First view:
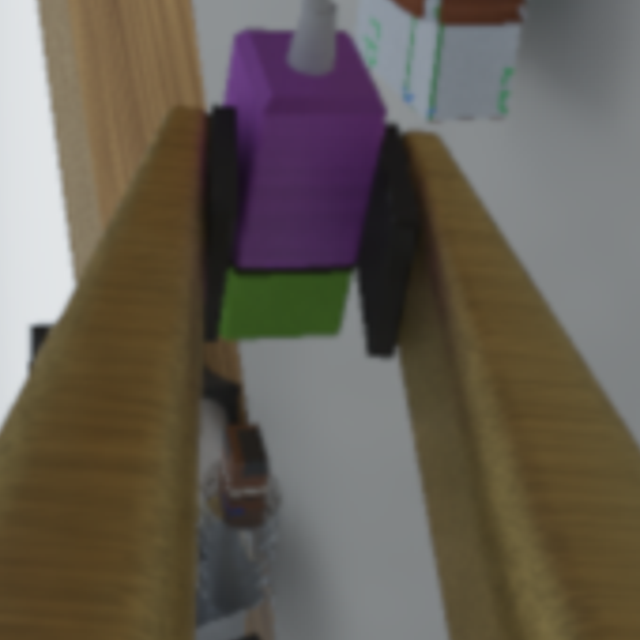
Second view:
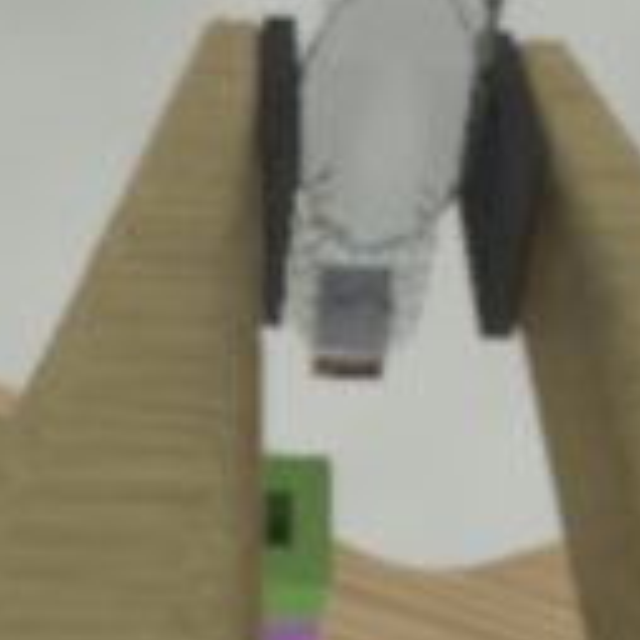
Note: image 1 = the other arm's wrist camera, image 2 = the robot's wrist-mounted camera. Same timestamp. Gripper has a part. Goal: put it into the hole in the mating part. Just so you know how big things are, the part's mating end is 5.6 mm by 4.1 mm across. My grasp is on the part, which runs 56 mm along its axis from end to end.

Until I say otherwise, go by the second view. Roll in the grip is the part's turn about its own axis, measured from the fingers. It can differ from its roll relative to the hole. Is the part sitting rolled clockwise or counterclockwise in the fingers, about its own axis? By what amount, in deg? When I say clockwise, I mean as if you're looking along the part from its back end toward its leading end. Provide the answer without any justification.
0°
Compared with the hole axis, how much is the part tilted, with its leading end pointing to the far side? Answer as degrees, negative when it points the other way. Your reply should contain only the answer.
-3
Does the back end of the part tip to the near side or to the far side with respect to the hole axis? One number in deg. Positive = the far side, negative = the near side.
3
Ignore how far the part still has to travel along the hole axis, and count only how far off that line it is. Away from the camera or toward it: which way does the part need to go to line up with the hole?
toward
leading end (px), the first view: (246, 443)
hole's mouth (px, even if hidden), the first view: (267, 293)
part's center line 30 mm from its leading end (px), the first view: (225, 633)
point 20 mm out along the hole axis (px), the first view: (240, 442)
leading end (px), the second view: (345, 356)
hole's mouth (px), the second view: (256, 517)
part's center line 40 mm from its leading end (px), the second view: (399, 43)
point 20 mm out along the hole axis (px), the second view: (274, 417)
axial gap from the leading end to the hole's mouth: 26 mm
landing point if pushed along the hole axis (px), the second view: (315, 490)
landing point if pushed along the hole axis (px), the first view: (281, 257)
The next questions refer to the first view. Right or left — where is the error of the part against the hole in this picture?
Right
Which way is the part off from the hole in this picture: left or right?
right
